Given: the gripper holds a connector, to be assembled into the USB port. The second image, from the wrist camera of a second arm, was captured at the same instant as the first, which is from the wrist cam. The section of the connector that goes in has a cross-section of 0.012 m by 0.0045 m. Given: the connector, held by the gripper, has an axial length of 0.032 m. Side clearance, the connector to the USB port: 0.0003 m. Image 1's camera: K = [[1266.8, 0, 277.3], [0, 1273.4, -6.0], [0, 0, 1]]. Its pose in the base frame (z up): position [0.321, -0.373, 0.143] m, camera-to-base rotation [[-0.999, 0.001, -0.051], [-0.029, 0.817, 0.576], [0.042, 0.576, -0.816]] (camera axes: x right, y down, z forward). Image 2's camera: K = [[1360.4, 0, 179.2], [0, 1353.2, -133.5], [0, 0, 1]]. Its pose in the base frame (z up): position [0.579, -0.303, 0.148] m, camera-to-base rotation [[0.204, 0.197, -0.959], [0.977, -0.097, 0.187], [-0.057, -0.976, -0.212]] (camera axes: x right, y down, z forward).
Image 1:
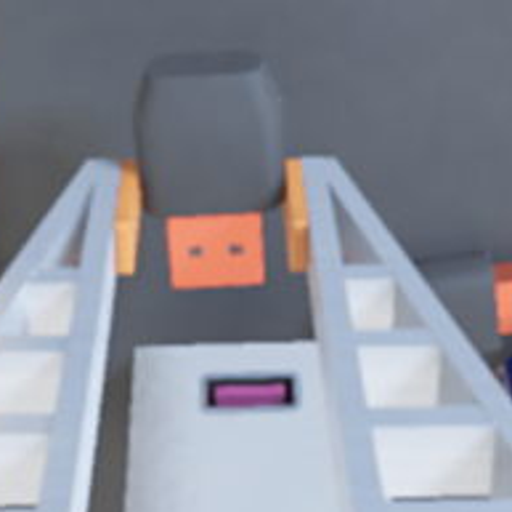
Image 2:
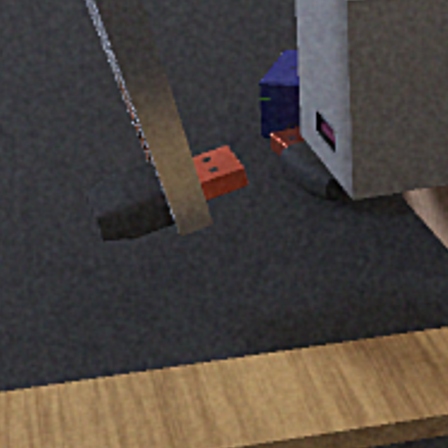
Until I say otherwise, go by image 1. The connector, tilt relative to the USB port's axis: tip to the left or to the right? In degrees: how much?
right, 2°
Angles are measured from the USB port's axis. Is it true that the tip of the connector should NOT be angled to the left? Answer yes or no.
no
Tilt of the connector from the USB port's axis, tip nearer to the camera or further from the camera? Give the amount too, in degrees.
nearer, 11°
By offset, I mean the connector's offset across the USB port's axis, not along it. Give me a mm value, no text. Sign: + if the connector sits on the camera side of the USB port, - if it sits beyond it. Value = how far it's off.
-3
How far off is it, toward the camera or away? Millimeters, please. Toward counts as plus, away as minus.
-3 mm
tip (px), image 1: (218, 275)
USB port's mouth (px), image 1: (250, 392)
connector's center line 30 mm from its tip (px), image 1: (204, 77)
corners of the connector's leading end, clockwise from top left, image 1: (174, 268), (262, 263), (263, 283), (173, 288)
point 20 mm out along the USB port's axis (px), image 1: (250, 295)
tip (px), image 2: (237, 164)
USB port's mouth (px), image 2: (325, 131)
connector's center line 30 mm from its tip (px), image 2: (102, 213)
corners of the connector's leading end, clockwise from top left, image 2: (227, 144), (244, 166), (249, 185), (231, 163)
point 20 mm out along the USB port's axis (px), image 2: (236, 144)
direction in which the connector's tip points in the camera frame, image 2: [0.94, -0.29, 0.20]
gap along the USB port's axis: 0.021 m
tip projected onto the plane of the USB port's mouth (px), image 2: (332, 150)
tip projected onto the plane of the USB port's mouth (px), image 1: (220, 376)
